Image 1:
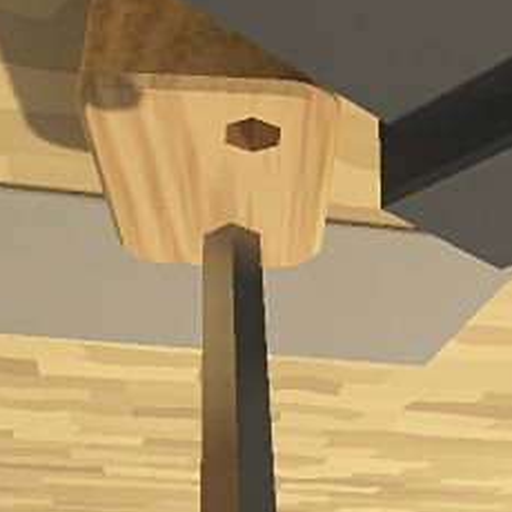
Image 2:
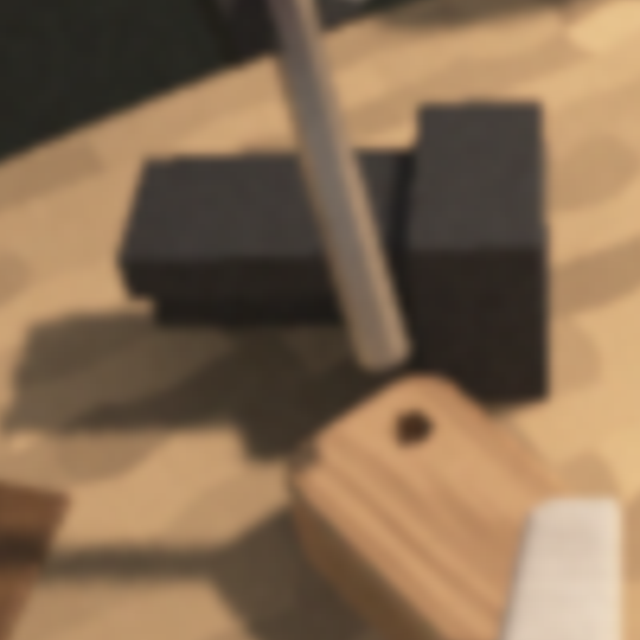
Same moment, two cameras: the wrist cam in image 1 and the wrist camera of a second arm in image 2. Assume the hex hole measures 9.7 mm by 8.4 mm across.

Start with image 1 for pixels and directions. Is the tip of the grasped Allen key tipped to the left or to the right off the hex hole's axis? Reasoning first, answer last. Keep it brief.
Tip at (232, 243)
30 mm back along its center line: (236, 420)
If it were straight, that would be at (219, 458)
The difference has a component of 14.9 px to the right
At about 8.39 px/mm, that's 14.9 / 8.39 = 1.8 mm
Its tail end leans asin(1.8 / 30) = 3° that way, so its tip points to the left
Answer: left
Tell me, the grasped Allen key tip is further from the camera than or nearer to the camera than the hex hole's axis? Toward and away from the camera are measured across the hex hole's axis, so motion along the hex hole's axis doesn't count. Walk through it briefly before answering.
Image 1: tip at (232, 243), hex hole at (252, 135)
Image 2: tip at (384, 359), hex hole at (410, 428)
Let g be the gap along the axis, d the offset away from image 1's camera, and s the offset to the right in image 1
s ≈ -2.1 mm
In image 1 it looks 15.2 mm out along the axis: 0.83 g + 0.55 d + 0.01 s = 15.2
In image 2 it looks 13.0 mm out along the axis: 0.65 g - 0.67 d + 0.36 s = 13.0
Solving: g = 19.4 mm, d = -1.7 mm
Answer: nearer
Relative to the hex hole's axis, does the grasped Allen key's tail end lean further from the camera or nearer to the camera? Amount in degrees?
nearer, 21°
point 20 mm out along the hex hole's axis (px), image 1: (246, 253)
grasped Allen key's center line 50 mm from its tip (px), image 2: (312, 102)
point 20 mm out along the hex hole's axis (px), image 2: (399, 357)
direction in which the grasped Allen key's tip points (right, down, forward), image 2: [0.15, 0.86, 0.48]
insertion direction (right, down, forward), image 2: [-0.04, 0.69, 0.72]
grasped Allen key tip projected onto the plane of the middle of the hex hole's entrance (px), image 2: (396, 428)
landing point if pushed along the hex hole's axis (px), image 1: (238, 128)
